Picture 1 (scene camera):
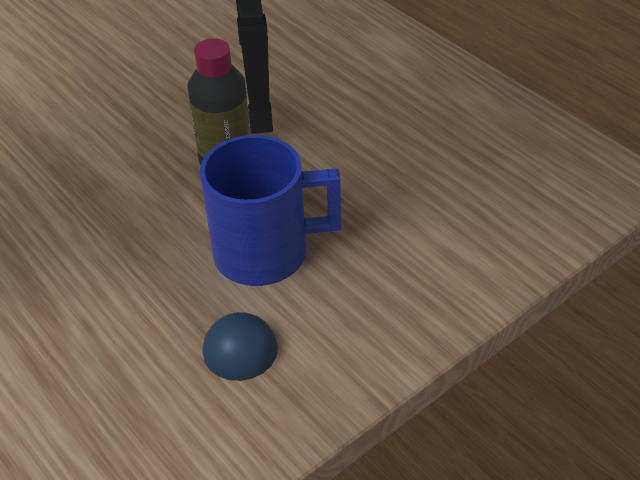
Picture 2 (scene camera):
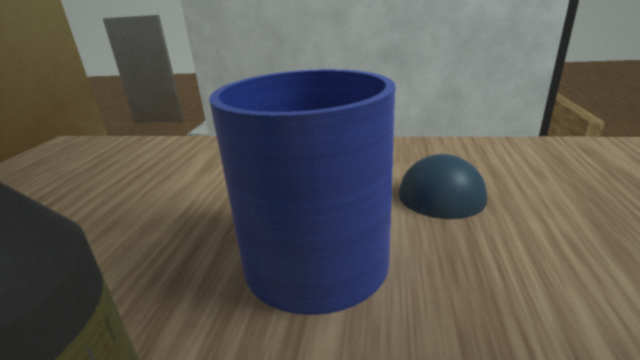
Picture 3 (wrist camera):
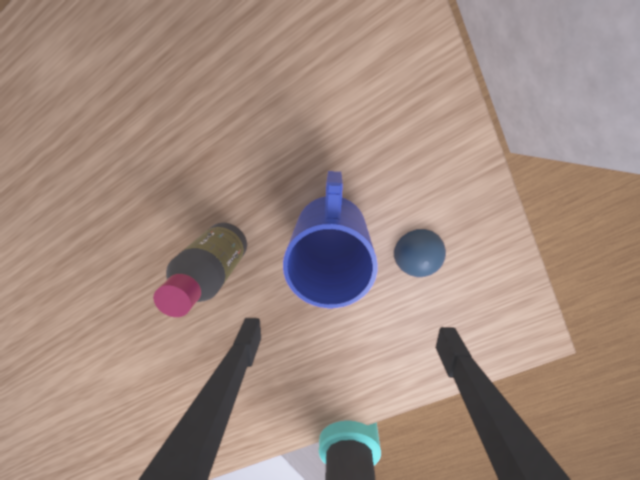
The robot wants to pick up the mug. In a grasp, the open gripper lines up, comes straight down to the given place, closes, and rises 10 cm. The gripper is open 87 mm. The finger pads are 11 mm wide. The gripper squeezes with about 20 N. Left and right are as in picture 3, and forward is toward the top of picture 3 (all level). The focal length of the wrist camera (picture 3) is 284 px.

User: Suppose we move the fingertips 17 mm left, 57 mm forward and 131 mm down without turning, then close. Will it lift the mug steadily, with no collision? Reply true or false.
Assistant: true

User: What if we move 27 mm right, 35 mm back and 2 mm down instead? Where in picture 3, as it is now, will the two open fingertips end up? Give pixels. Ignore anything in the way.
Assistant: [315, 378] and [476, 387]

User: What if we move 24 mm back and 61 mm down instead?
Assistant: [283, 299] and [403, 305]

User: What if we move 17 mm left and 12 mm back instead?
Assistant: [230, 346] and [398, 355]

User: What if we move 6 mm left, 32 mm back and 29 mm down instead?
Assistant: [266, 338] and [403, 345]
